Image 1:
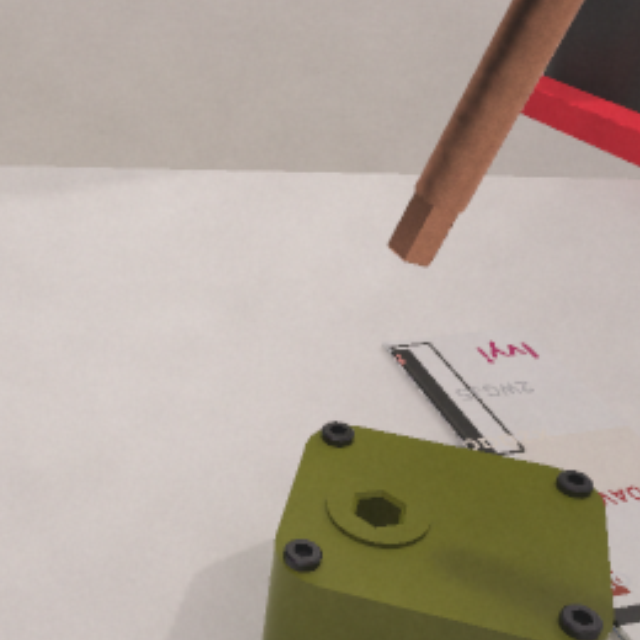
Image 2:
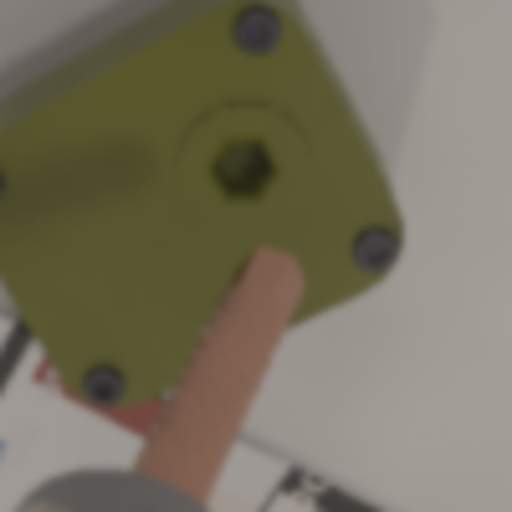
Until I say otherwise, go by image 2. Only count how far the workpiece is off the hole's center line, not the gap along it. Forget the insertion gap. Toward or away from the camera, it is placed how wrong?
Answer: Too much toward the camera
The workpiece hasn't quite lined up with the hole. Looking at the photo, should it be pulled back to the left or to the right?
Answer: It should be pulled back to the left.
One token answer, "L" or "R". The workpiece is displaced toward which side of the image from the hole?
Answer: R
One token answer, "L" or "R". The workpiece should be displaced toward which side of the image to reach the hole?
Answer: L
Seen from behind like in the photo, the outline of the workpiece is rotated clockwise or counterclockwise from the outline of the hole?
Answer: clockwise
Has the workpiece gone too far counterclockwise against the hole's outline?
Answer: No
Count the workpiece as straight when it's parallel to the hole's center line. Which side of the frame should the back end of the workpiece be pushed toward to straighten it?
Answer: Right
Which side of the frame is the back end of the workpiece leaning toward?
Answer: Left
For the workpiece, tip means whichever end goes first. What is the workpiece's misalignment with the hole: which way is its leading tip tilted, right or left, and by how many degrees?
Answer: Right, 15 degrees
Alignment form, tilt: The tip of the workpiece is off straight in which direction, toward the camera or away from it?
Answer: The tip is off straight by 7° toward the camera.
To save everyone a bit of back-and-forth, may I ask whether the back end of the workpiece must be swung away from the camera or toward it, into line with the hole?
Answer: Toward
